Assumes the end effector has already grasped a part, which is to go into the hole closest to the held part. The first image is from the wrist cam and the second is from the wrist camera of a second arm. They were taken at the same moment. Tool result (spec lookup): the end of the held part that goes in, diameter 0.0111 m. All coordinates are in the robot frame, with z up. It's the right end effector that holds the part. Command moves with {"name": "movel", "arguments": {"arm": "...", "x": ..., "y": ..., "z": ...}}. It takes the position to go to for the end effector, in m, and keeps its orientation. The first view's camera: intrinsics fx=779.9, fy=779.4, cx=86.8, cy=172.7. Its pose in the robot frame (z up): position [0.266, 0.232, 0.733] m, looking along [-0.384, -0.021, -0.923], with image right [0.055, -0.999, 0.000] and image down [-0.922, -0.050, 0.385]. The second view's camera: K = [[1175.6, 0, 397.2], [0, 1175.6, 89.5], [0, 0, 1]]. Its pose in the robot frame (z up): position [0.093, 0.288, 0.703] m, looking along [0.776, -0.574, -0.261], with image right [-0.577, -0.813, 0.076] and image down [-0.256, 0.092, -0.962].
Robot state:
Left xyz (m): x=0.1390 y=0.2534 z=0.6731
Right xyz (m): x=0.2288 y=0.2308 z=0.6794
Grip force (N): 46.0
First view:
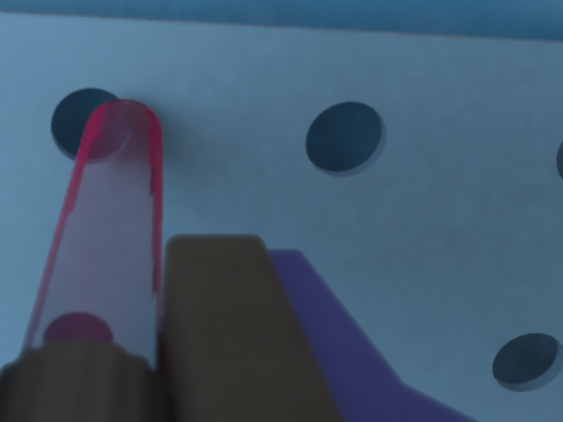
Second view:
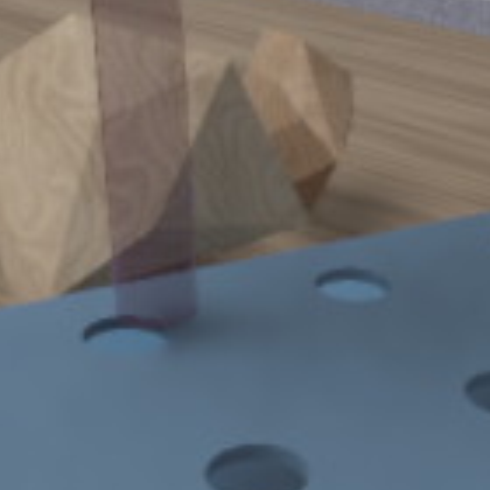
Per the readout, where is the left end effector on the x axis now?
0.1390 m
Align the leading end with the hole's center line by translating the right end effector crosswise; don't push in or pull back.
{"name": "movel", "arguments": {"arm": "right", "x": 0.2289, "y": 0.2354, "z": 0.6794}}
